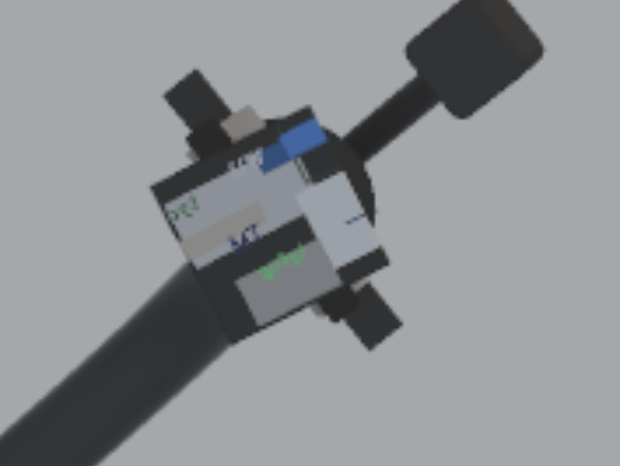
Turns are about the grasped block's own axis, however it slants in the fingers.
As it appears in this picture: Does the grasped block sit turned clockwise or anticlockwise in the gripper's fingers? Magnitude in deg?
Clockwise, 11.7°
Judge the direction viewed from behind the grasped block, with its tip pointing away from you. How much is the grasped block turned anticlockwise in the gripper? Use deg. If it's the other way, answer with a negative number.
+11.7
